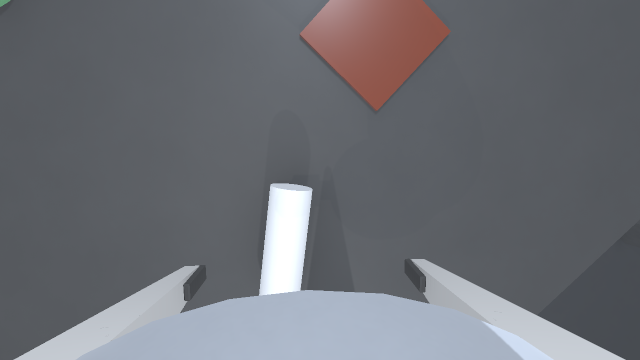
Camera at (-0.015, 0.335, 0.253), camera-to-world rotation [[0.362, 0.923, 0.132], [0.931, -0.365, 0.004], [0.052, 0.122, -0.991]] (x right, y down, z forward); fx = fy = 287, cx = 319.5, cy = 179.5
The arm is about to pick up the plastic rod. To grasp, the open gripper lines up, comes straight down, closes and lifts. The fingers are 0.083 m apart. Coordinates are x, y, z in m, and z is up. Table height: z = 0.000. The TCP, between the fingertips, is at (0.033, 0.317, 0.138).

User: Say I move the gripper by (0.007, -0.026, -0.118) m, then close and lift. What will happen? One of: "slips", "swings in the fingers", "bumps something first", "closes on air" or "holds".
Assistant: holds

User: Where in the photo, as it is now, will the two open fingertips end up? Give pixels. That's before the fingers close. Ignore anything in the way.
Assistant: (230, 228) and (330, 225)

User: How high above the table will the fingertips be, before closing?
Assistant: 0.020 m
